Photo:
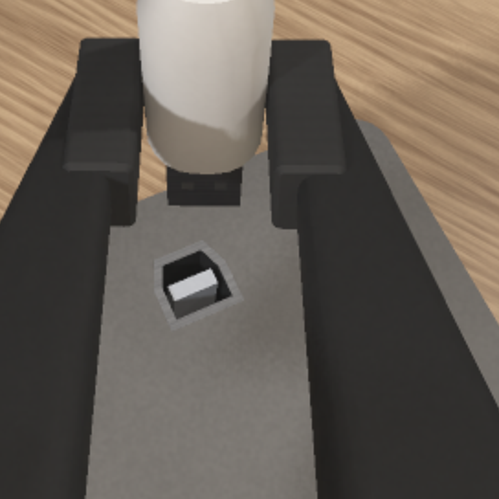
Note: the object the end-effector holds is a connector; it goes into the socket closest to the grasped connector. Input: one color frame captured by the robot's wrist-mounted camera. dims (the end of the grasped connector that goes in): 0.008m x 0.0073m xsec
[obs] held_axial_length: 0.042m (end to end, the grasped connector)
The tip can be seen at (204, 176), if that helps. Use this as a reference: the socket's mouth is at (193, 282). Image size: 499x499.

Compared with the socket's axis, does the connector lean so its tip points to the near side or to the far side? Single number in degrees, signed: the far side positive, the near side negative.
1

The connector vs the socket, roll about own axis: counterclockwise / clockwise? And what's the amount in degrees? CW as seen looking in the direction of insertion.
clockwise, 25 deg

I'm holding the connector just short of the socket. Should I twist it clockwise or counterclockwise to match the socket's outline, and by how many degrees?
Counterclockwise, 25 degrees.

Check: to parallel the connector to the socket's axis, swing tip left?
yes

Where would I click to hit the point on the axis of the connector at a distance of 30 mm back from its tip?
(205, 40)

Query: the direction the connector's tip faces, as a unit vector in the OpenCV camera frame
[0.01, 0.57, 0.82]

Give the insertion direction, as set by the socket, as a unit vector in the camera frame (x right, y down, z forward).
[-0.03, 0.58, 0.81]

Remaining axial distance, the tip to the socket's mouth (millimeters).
32.7 mm

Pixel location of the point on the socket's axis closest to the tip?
(204, 177)

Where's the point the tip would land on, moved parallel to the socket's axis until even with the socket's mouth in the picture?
(192, 281)
